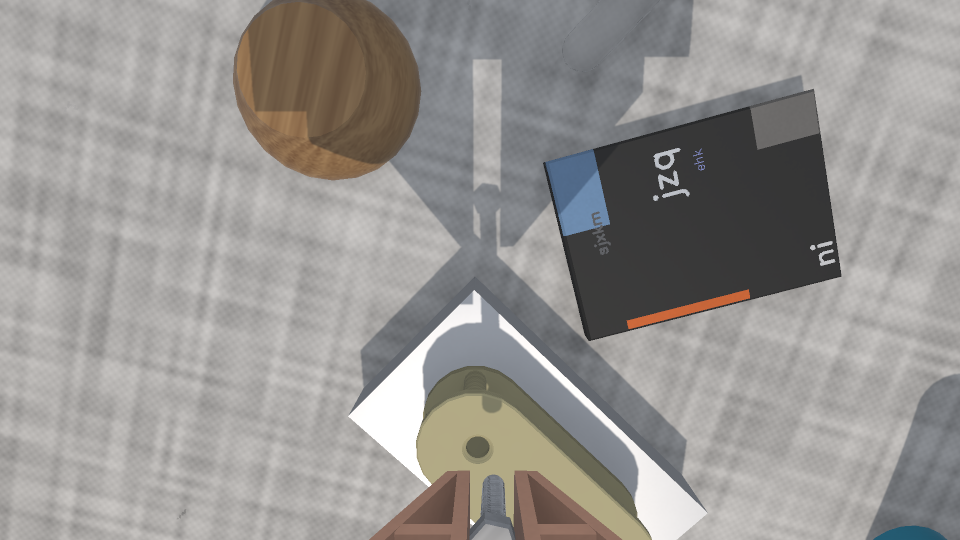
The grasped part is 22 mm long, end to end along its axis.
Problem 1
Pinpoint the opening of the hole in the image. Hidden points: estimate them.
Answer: [477, 449]
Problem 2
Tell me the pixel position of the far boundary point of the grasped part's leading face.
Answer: [493, 496]
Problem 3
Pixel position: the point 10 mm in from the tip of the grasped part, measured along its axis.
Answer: [493, 509]
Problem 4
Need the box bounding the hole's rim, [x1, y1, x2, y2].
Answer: [466, 438, 489, 460]
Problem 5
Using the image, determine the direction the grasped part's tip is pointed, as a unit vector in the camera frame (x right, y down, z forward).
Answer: [0.03, 0.04, 1.00]
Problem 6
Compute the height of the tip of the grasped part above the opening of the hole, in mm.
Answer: 13
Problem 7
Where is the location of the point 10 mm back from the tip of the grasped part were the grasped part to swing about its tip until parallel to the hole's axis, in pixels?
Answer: [495, 522]
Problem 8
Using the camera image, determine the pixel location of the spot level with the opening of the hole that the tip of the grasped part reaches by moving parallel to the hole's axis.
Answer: [491, 446]
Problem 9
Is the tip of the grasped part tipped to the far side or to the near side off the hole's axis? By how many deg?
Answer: 12° to the far side
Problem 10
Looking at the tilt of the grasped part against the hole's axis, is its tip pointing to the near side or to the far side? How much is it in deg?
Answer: 12° to the far side
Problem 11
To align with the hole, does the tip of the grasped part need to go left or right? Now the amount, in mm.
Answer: 3 mm left
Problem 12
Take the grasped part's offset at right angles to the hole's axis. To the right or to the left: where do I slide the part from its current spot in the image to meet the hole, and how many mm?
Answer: To the left, 3 mm
